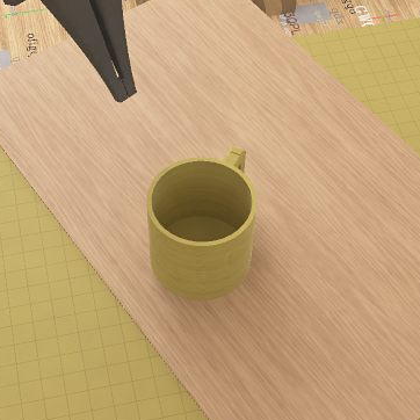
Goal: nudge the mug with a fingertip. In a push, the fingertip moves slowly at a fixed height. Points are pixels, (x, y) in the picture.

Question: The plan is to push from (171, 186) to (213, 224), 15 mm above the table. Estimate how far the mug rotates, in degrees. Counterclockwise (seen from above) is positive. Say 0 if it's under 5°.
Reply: -14
